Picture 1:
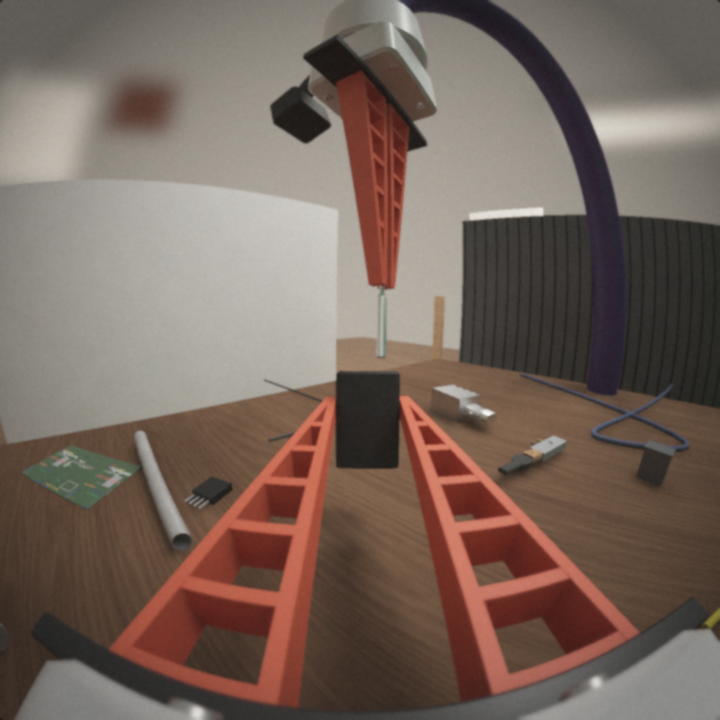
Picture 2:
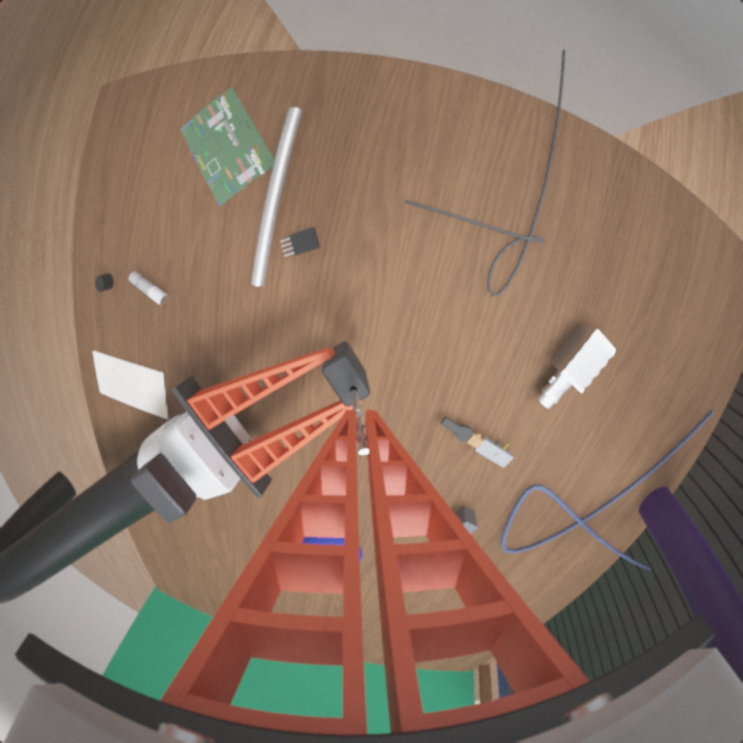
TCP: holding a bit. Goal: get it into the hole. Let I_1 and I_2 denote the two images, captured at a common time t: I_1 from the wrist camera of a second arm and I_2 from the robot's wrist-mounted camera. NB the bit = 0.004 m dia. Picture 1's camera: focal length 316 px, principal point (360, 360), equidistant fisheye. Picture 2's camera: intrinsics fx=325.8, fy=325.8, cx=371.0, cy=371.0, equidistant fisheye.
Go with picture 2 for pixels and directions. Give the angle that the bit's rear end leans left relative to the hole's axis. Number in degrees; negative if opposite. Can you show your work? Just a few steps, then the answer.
Leading end at (353, 393)
50 mm back along its center line: (362, 439)
If it were straight, that would be at (357, 439)
The difference has a component of 5.2 px right
At about 2.8 px/mm, that's 5.2 / 2.8 = 1.9 mm
Its rear end leans asin(1.9 / 50) = 2° that way, so its leading end points left
Answer: -2
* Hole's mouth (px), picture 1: (381, 371)
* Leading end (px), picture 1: (381, 357)
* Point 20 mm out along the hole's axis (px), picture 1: (381, 324)
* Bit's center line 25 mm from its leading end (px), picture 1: (382, 300)
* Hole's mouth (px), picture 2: (353, 389)
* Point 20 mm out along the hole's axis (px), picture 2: (354, 403)
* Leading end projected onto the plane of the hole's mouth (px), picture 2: (353, 389)
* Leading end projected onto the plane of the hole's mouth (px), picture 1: (381, 371)
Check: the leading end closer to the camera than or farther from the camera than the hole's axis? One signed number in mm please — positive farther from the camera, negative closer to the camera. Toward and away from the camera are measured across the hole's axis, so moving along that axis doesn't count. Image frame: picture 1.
0.1
